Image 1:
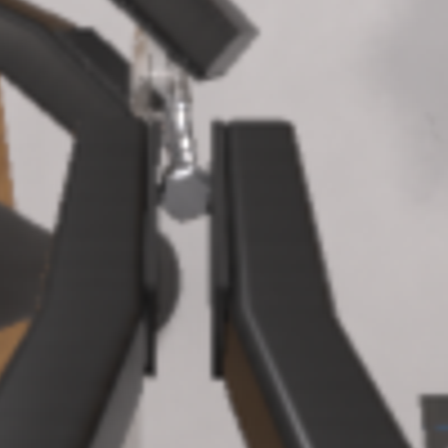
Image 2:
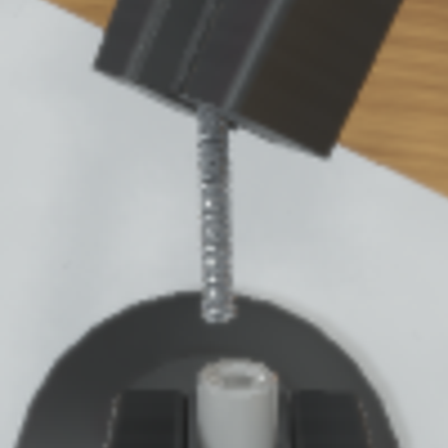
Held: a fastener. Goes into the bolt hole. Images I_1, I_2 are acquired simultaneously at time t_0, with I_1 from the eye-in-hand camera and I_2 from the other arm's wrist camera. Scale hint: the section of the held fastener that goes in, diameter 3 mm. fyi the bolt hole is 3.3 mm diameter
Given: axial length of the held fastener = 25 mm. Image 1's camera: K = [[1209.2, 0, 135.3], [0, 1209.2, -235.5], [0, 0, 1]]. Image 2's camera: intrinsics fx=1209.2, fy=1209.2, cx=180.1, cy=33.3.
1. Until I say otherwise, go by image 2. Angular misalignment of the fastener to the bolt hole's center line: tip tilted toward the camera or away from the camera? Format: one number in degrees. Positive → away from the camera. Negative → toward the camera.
0.6
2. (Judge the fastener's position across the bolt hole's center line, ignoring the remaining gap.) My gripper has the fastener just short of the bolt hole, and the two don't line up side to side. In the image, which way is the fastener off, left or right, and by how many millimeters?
Left, 1.8 mm
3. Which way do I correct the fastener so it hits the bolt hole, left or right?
right
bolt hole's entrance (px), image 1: (161, 101)
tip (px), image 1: (176, 109)
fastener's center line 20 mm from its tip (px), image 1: (183, 177)
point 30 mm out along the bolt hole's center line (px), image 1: (166, 213)
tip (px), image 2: (218, 315)
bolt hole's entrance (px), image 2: (238, 374)
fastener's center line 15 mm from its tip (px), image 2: (214, 156)
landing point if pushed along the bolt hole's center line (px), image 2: (218, 371)
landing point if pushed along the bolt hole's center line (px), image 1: (175, 92)
